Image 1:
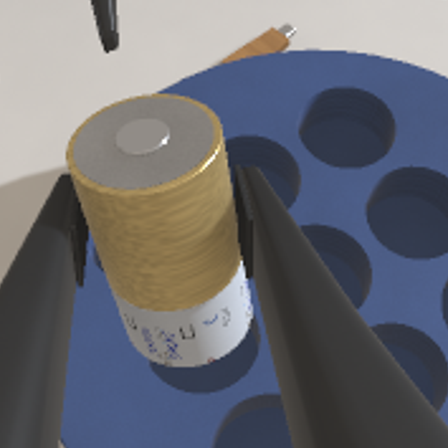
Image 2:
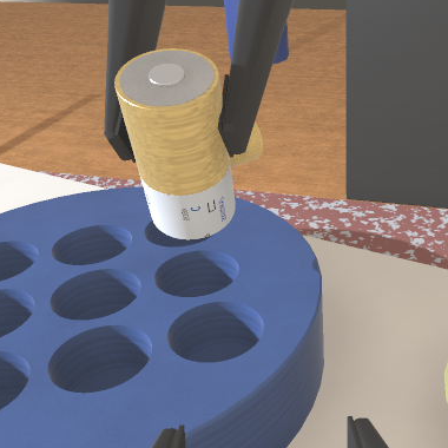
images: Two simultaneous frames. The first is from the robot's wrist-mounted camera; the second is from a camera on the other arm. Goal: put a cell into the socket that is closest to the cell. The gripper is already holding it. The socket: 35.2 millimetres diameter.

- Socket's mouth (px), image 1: (200, 337)
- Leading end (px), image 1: (188, 316)
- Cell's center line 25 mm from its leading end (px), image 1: (172, 254)
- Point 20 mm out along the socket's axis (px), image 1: (197, 316)
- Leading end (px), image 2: (193, 208)
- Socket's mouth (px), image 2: (197, 272)
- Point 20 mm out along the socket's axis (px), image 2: (190, 231)
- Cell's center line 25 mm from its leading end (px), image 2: (184, 161)
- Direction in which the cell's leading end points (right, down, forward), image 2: [-0.02, 0.62, 0.78]
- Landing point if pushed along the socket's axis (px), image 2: (203, 269)
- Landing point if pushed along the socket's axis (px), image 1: (195, 346)

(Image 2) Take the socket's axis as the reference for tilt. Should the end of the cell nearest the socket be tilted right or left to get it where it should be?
left

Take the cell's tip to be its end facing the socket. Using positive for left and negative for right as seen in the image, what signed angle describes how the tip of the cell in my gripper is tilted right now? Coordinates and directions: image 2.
-2°

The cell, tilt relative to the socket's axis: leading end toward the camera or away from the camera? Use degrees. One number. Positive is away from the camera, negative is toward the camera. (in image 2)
19

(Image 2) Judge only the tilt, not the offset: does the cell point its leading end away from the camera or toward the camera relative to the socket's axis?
Away

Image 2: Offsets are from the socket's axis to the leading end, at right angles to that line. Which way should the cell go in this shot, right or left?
It should go left.

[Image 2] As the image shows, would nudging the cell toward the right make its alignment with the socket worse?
Yes

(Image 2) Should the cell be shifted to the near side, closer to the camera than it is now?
Yes

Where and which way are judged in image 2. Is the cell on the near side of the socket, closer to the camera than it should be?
No
